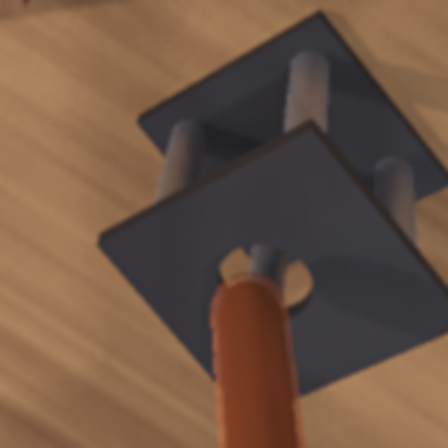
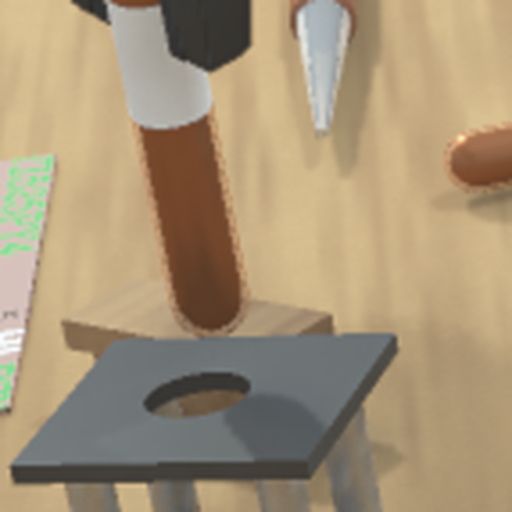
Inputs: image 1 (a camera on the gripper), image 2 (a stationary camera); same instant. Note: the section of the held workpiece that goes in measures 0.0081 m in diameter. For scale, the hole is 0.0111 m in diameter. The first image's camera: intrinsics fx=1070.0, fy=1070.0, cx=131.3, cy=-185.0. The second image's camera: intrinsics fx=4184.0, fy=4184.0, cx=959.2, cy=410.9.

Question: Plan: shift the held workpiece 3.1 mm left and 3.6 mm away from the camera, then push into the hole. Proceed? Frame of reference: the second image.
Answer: Not yet. That move goes the wrong way. Swing the held workpiece's tail end 12° away from the camera, pivoting on its tip. Shift the held workpiece 3.1 mm left and 3.6 mm towards the camera. Then slide it straight in.

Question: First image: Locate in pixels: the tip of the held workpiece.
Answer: (246, 282)

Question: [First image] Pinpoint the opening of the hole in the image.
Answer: (265, 283)

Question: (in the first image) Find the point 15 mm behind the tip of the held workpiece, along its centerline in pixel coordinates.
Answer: (258, 406)

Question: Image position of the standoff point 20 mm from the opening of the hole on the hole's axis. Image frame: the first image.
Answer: (248, 430)

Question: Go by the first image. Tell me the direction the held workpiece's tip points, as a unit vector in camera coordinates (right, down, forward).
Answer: [0.02, -0.42, 0.91]

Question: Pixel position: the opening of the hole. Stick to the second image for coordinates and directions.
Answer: (197, 394)

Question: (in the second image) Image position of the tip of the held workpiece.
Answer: (216, 330)

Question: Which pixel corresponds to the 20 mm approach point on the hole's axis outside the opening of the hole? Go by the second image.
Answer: (161, 215)

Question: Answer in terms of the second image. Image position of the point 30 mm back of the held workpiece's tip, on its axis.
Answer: (166, 84)

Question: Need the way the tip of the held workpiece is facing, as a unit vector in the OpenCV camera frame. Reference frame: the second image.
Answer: [0.06, 0.80, 0.59]

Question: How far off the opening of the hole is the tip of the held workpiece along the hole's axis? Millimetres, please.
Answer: 5.1 mm

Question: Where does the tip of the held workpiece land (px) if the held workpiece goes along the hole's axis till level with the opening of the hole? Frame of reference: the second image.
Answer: (224, 375)

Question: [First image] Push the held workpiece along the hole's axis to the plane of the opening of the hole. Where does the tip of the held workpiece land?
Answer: (251, 250)
